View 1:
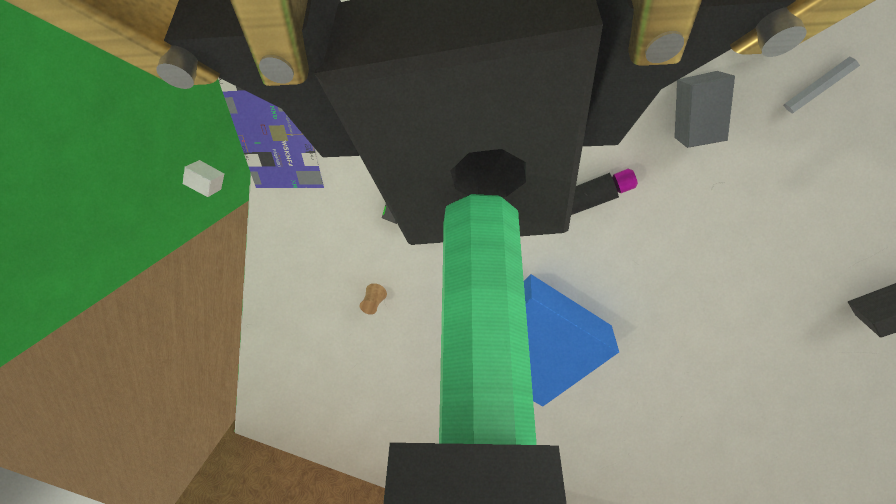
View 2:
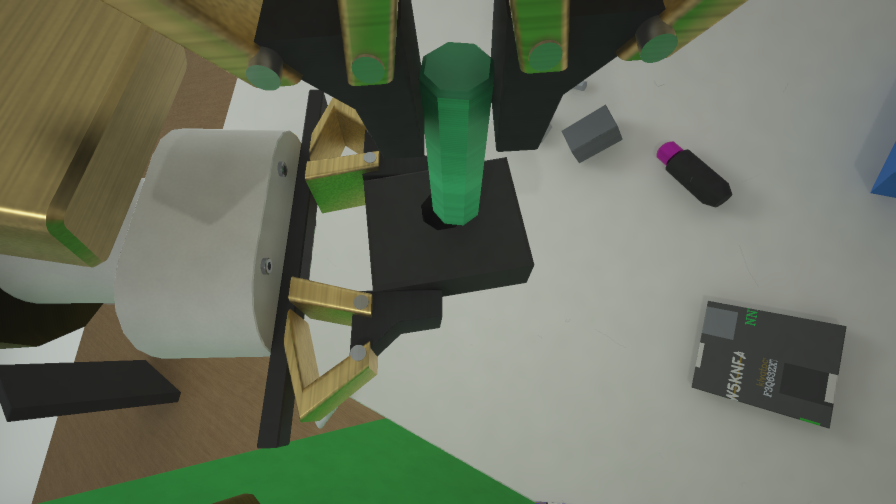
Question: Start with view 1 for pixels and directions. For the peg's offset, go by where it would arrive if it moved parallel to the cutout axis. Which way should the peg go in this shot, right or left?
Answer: It should go right.
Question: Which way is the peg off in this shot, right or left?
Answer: It's off to the left.
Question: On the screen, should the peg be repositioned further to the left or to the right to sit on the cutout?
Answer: It should be repositioned further to the right.
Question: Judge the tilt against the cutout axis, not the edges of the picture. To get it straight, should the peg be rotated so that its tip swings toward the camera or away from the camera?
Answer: Away from the camera
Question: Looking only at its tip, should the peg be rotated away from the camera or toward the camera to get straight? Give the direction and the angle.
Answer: Away from the camera, 2°
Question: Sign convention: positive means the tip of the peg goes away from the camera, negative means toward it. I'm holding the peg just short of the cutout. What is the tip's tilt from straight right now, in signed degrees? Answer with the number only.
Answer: -2
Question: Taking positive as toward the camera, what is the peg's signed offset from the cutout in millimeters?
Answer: -4.5 mm
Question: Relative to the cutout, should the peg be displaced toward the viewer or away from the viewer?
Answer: Toward the viewer
